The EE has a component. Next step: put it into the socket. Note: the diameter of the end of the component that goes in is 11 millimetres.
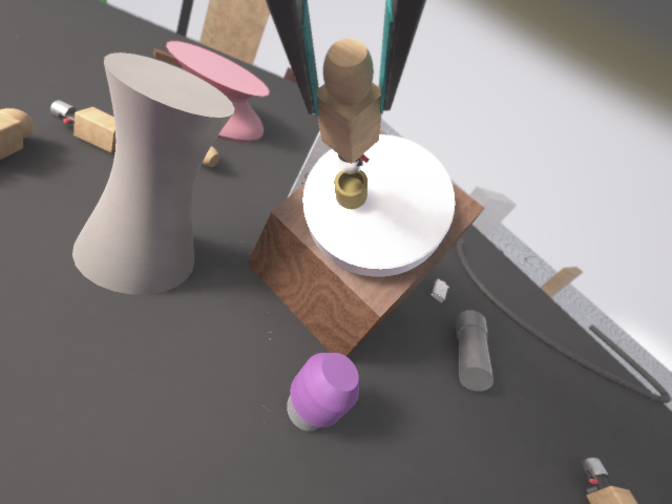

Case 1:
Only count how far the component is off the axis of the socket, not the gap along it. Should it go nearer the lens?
Yes
